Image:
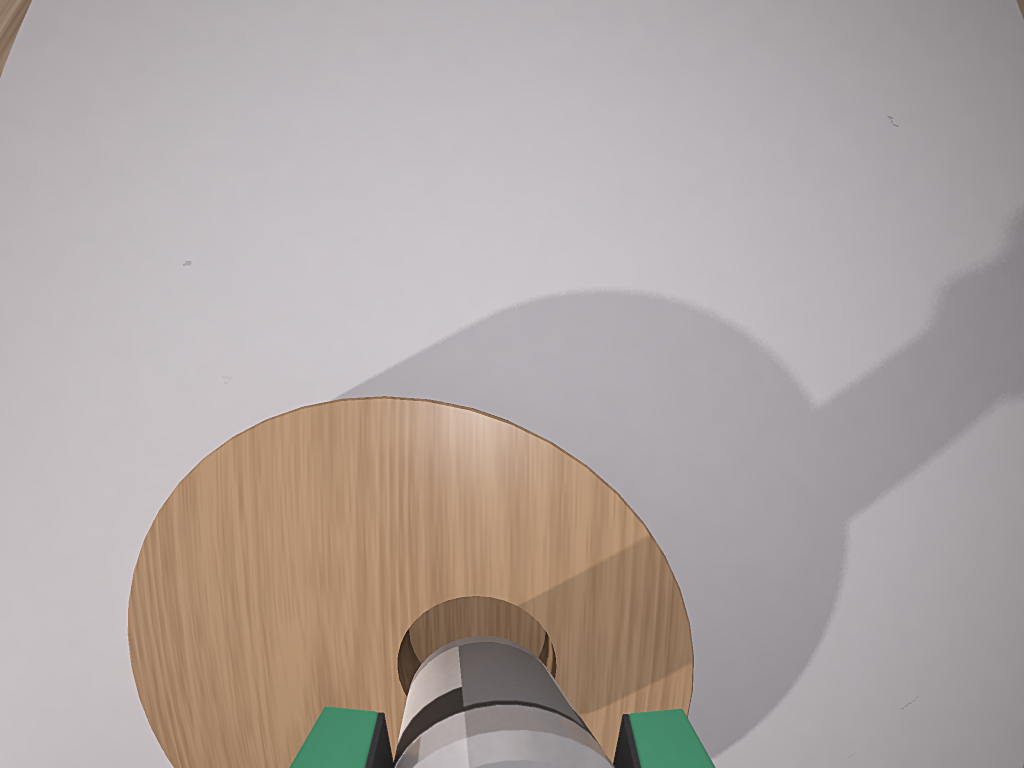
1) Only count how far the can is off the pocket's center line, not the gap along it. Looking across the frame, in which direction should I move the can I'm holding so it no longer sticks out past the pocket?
To the left.

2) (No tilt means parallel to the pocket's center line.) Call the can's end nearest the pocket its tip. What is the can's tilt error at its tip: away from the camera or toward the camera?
The tip is off by 10° away from the camera.

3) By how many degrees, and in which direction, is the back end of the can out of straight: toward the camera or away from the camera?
10°, toward the camera

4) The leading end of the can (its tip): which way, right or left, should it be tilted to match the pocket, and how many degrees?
Right, 3°

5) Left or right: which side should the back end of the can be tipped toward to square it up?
Left

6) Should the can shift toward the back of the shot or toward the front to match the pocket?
Toward the front

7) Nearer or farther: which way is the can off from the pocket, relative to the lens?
Farther

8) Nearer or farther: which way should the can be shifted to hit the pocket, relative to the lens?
Nearer
